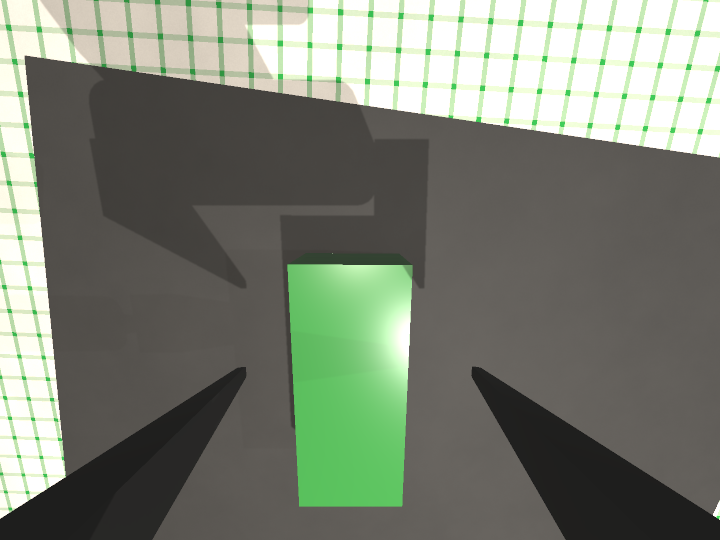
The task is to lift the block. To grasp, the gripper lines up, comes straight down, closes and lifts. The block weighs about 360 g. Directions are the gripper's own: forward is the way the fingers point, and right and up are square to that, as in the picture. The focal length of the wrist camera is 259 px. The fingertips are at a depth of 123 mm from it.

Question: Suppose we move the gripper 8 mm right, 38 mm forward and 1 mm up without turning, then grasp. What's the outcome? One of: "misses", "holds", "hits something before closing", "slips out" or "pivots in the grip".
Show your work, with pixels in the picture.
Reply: Open fingertips: (285, 334) and (459, 334)
Their height above the table: 19 mm
Way in: clear.
The fingers overlap it by 25 mm from their tips.
Width at the pads: 61 mm
Once gripped, the pads press on it head-on.
Weight: about 360 g
Center of mass: (351, 373), 25 mm horizontally from the middle of where it's gripped
The pads can hold that.
Answer: holds
